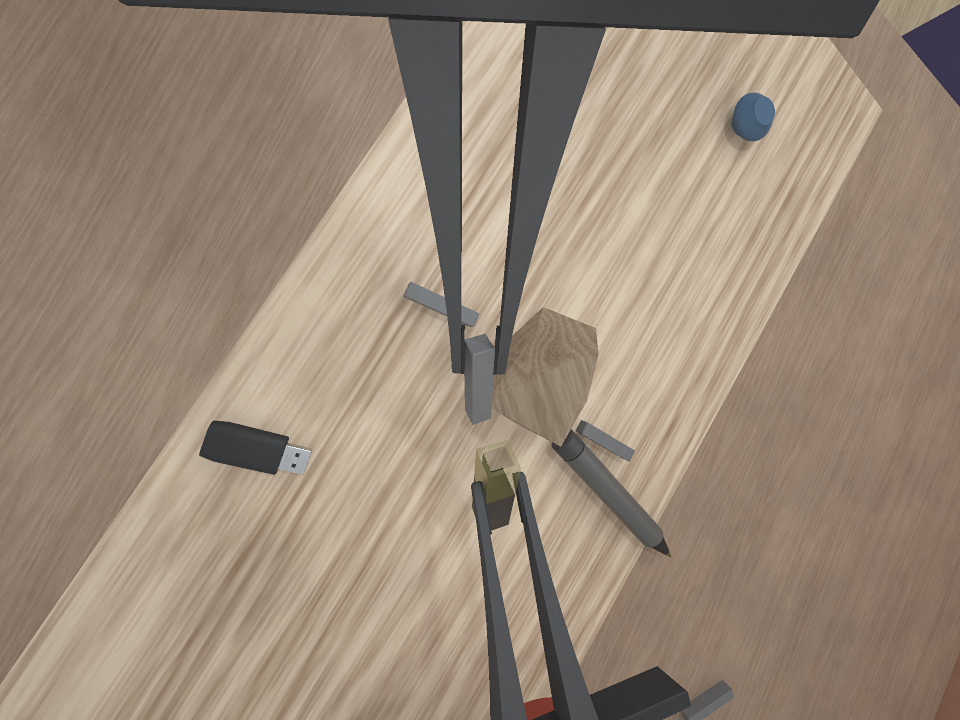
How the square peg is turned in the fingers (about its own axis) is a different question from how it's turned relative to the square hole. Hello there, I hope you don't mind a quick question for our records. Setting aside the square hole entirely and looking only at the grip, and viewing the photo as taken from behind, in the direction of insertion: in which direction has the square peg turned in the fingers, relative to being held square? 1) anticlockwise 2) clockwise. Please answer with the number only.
1
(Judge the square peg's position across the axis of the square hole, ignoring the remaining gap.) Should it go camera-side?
Yes.
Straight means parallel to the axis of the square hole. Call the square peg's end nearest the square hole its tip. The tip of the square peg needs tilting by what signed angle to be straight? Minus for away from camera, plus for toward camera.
+4°
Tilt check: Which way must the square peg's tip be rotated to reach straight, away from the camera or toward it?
The tip must be rotated 4° toward the camera.
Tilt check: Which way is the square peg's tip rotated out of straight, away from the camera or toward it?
The tip is rotated 4° away from the camera.
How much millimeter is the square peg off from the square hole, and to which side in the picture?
9.4 mm to the left
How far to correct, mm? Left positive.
-9.4 mm
